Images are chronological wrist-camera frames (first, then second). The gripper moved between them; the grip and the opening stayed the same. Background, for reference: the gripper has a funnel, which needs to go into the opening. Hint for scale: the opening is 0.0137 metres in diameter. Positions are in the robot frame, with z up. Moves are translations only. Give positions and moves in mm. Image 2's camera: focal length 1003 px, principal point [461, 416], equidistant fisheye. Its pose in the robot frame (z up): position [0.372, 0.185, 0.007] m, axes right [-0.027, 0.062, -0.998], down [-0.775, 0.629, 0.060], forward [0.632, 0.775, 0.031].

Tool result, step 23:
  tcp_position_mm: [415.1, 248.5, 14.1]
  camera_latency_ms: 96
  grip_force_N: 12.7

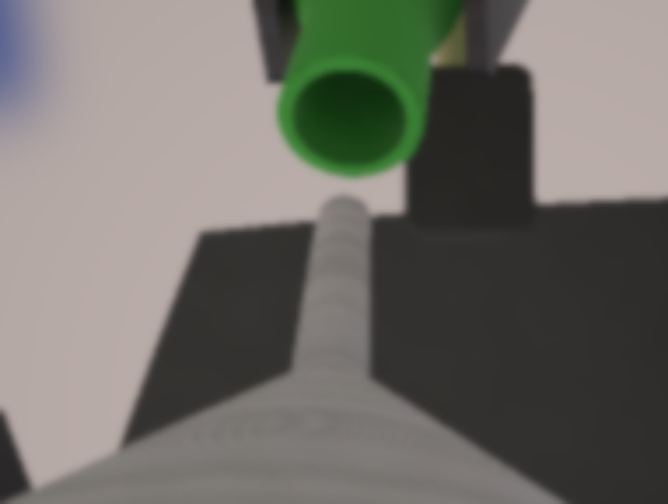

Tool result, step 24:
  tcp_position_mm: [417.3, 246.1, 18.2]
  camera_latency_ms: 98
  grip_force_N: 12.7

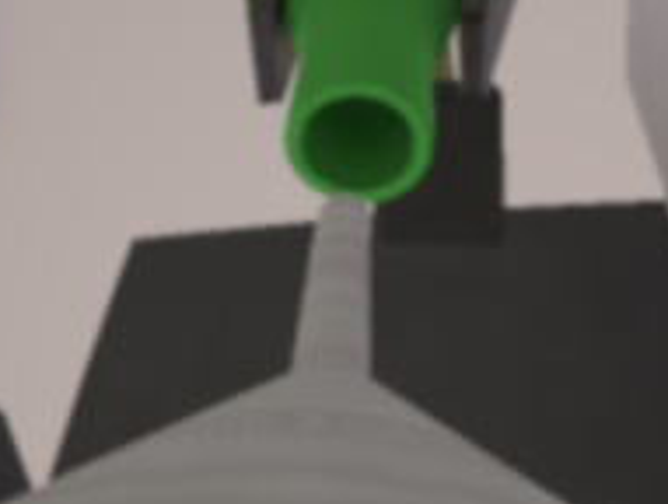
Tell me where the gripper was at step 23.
[415.1, 248.5, 14.1]
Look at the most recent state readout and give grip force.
12.7 N
